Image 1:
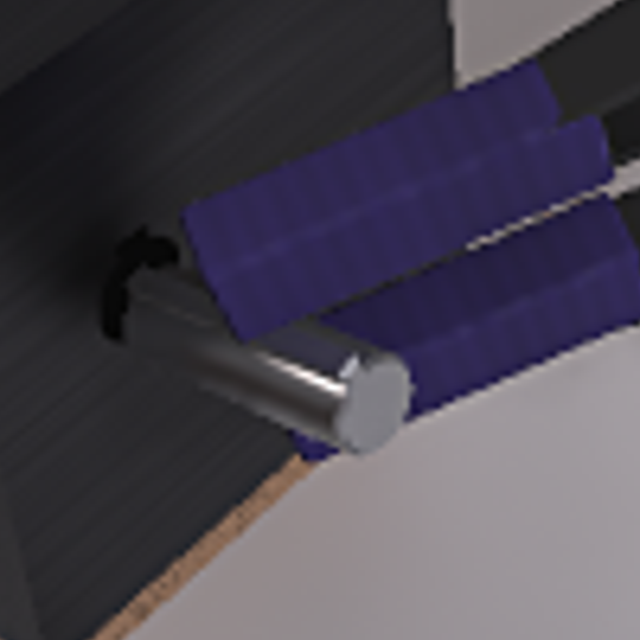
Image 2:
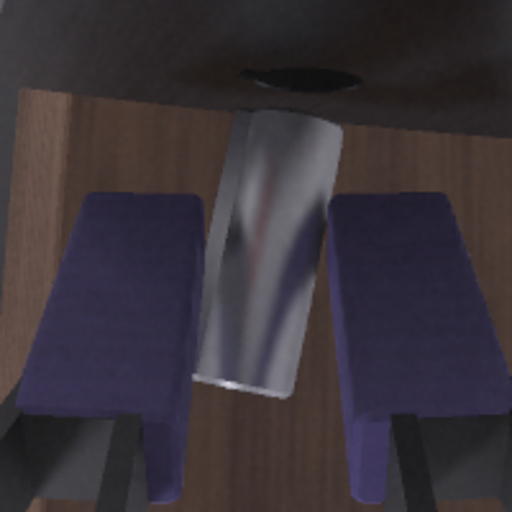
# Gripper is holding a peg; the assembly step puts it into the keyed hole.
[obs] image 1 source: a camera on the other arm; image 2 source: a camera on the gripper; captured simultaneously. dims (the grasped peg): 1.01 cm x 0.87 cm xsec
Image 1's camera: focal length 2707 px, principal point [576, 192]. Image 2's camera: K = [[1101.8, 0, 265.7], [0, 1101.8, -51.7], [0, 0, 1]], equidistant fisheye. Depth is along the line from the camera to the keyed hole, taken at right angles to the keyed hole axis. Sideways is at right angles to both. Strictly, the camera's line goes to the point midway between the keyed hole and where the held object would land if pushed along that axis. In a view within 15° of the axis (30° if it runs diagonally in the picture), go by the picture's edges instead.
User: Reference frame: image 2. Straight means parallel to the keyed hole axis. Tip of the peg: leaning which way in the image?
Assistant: Right
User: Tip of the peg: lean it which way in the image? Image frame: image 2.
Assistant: Left
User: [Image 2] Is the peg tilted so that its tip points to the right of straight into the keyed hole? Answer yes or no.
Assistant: yes
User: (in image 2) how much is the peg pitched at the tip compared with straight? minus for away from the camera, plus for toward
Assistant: -3°
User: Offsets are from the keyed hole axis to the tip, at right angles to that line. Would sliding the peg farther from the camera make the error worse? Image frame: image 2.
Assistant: Yes
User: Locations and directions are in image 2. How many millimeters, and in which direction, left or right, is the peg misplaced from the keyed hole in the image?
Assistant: 0.8 mm, left
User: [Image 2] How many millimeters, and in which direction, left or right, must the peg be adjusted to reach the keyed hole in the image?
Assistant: 0.8 mm, right
